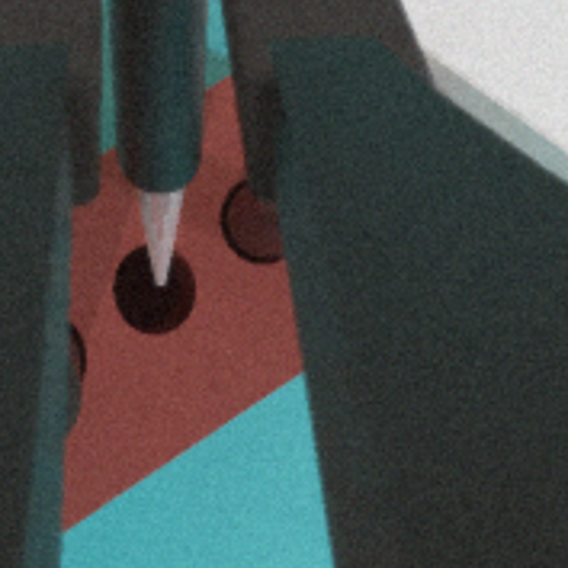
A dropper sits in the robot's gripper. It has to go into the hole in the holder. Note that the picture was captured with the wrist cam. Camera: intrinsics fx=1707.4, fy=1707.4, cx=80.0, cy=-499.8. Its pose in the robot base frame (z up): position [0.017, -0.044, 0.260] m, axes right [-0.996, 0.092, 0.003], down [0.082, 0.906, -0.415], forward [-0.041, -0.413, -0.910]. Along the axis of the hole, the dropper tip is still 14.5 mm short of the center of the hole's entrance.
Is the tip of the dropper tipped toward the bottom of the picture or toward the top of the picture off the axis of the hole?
Down
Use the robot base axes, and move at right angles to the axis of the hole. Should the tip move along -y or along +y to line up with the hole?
+y
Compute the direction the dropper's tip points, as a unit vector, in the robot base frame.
[-0.01, 0.30, -0.95]
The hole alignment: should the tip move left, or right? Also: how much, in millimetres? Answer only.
0.0 mm
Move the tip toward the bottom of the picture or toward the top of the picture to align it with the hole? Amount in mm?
Down, 0.9 mm
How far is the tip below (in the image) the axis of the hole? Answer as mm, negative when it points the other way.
-0.9
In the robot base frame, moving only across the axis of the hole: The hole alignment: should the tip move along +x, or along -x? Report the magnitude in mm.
+x, 0.1 mm
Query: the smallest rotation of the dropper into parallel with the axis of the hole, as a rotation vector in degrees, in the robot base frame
[-17, -1, 0]
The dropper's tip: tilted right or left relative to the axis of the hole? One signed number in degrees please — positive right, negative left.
+2.3
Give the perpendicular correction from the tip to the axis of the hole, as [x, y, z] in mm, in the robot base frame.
[0.1, 0.9, 0.0]
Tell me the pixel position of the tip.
(160, 280)
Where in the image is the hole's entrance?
(154, 288)
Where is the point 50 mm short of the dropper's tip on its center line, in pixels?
(158, 94)
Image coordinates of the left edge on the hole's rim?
(112, 288)
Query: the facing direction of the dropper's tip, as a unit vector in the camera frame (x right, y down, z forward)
[0.04, 0.66, 0.75]
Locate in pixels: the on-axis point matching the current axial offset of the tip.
(160, 289)
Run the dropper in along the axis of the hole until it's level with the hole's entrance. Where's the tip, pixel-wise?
(154, 279)
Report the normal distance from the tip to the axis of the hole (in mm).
0.9 mm
